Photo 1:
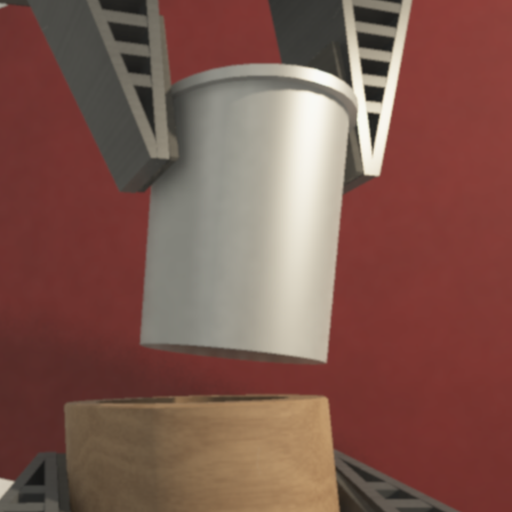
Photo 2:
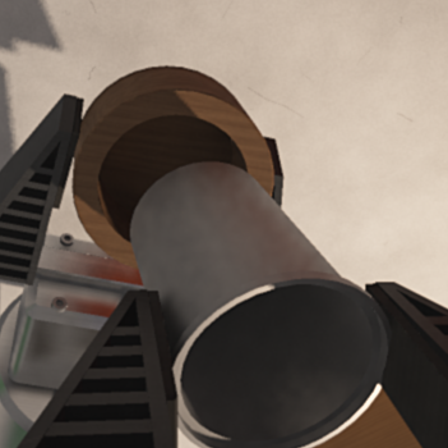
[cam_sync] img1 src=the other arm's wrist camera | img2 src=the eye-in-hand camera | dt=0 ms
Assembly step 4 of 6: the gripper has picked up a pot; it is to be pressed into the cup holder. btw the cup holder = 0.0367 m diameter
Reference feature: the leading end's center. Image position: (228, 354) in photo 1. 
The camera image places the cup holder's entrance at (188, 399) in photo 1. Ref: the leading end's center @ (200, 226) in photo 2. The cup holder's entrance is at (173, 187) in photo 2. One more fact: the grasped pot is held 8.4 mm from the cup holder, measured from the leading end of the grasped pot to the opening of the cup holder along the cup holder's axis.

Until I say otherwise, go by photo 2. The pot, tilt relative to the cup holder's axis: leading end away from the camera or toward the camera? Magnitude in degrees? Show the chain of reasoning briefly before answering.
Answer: If it were straight, the pot would be seen about 29° from end-on
It's seen about 36° from end-on
Its tail end leans 36 - 29 = 7° away from the camera, so its leading end points toward the camera
So: toward, 7 deg

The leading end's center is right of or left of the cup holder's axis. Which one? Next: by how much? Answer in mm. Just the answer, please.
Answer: right, 3.5 mm

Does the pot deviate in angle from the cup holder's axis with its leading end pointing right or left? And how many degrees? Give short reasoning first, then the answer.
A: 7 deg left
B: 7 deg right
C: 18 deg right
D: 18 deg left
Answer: Leading end at (200, 226)
30 mm back along its center line: (245, 308)
If it were straight, that would be at (225, 301)
The difference has a component of 17.8 px right
At about 5.3 px/mm, that's 17.8 / 5.3 = 3.4 mm
Its tail end leans asin(3.4 / 30) = 7° that way, so its leading end points left
So: A

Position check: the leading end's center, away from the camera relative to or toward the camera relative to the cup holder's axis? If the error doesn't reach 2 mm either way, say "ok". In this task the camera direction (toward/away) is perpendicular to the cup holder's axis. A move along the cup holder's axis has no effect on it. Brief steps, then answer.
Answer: Photo 2: leading end at (200, 226), cup holder at (173, 187)
Photo 1: leading end at (228, 354), cup holder at (188, 399)
Let g be the gap along the axis, d the offset away from photo 2's camera, and s the offset to the right in photo 2
s ≈ 3.5 mm
In photo 2 it looks 10.5 mm out along the axis: 0.43 g + 0.9 d - 0.02 s = 10.5
In photo 1 it looks 8.3 mm out along the axis: 1.0 g - 0.02 d + 0.02 s = 8.3
Solving: g = 8.4 mm, d = 7.7 mm
So: away
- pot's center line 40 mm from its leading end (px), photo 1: (244, 152)
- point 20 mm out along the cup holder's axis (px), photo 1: (182, 298)
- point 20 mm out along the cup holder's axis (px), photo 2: (183, 226)
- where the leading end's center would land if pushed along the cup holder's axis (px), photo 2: (195, 210)
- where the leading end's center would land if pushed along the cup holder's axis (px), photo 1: (232, 398)

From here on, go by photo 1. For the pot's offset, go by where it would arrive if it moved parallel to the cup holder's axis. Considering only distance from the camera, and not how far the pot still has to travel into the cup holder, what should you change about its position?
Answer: Move it farther from the camera

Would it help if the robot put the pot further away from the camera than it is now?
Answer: Yes
